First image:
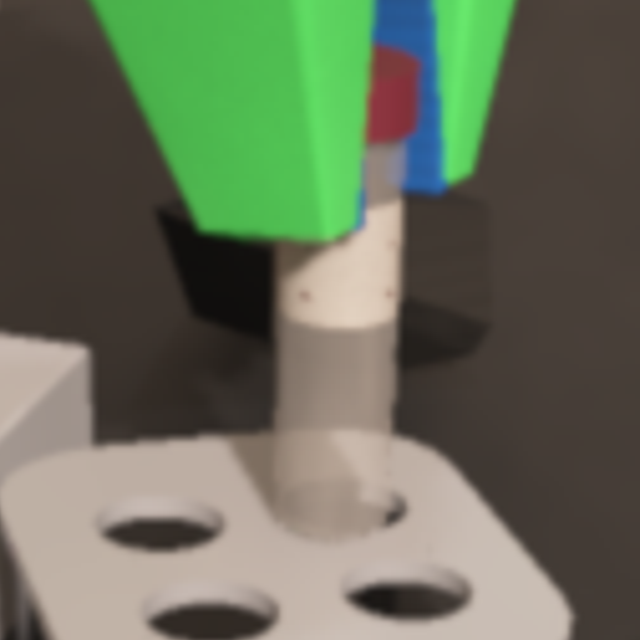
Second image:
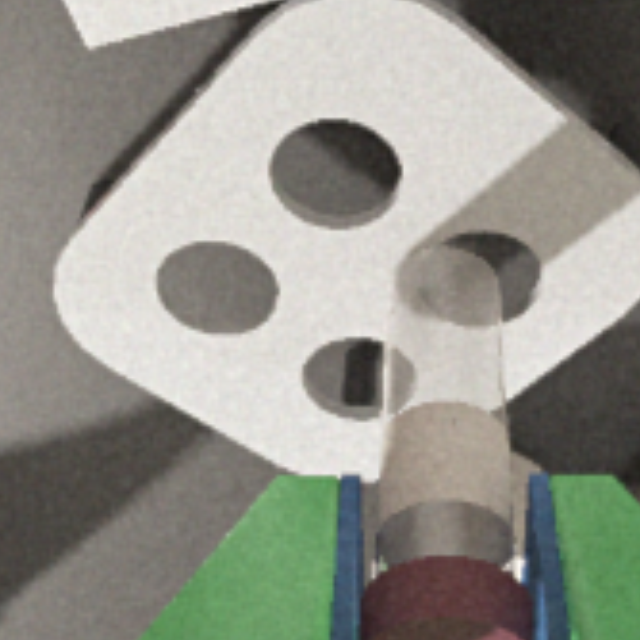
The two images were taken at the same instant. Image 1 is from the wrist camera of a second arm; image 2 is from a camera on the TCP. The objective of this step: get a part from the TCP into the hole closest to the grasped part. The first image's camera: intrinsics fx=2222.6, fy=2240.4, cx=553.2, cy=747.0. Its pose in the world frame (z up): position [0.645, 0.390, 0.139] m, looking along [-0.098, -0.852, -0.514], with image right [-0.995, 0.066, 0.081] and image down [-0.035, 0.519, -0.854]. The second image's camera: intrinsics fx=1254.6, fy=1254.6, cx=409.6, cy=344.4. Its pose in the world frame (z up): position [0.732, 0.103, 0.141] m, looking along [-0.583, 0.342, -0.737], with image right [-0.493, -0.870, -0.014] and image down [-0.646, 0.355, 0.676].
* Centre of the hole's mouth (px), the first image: (345, 505)
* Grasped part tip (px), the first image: (330, 518)
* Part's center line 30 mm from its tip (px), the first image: (338, 274)
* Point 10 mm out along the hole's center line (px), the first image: (347, 427)
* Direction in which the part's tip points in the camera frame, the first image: [-0.08, 0.85, 0.51]
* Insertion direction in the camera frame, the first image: [-0.08, 0.85, 0.51]
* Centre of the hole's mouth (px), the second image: (480, 281)
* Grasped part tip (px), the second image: (443, 285)
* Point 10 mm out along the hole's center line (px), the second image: (483, 336)
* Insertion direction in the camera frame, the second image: [0.01, -0.68, 0.74]
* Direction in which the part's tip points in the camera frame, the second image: [0.01, -0.68, 0.74]
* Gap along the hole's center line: 0 mm
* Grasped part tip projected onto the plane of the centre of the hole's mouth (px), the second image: (443, 284)
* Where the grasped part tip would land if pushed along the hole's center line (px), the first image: (330, 520)
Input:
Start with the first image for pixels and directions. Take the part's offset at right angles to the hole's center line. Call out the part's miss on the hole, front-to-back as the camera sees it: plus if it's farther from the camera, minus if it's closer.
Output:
-4 mm
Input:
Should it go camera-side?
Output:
No.
